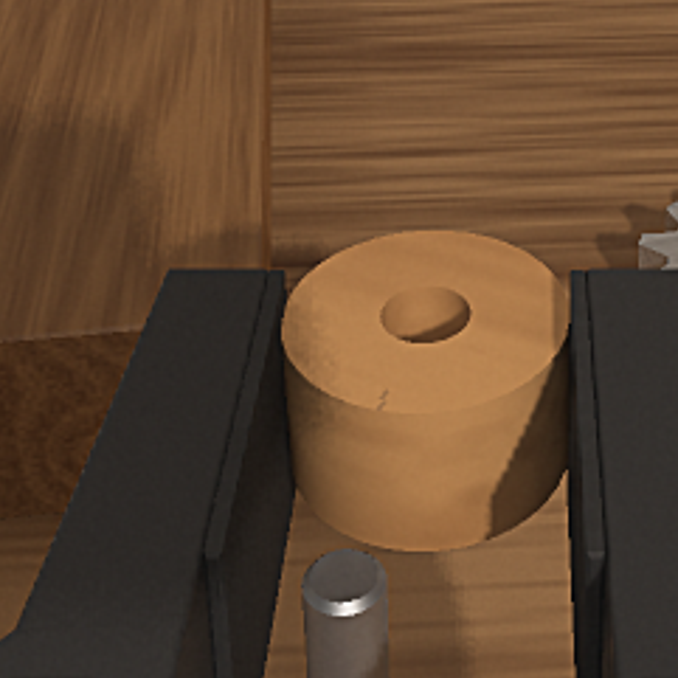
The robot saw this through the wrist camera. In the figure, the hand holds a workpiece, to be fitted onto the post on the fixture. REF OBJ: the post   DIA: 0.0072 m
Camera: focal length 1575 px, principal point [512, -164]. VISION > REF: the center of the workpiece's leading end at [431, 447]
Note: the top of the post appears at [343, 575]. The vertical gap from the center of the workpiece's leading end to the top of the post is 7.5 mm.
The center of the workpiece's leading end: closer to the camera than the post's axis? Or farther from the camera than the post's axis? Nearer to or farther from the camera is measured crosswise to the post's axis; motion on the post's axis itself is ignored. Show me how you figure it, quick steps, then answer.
Leading end at [431, 447], post at [343, 575]
Gap along the axis ≈ 7.5 mm
Pushed straight on, it lands at [432, 514]
Its miss has a component of 53.7 px farther from the camera
Scale that way ≈ 8.84 px/mm
Offset = 53.7 / 8.84 = 6.1 mm
So: farther
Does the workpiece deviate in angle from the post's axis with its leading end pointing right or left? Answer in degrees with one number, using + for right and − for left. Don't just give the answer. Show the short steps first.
Leading end at [431, 447]
10 mm back along its center line: [427, 352]
If it were straight, that would be at [428, 352]
The difference has a component of 1.7 px left
At about 11.83 px/mm, that's 1.7 / 11.83 = 0.1 mm
Its top leans asin(0.1 / 10) = 1° that way, so its leading end points right
So: +1
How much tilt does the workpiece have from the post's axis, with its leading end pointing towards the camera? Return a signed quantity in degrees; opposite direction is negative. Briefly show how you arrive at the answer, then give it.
Leading end at [431, 447]
10 mm back along its center line: [427, 352]
If it were straight, that would be at [428, 352]
The difference has a component of 0.1 px farther from the camera
At about 7.71 px/mm, that's 0.1 / 7.71 = 0.0 mm
Its top leans asin(0.0 / 10) = 0° that way
So: 0
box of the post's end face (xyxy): [309, 549, 378, 602]
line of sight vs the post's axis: 45°
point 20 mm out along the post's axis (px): [334, 382]
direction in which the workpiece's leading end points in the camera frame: [0.01, 0.94, 0.35]
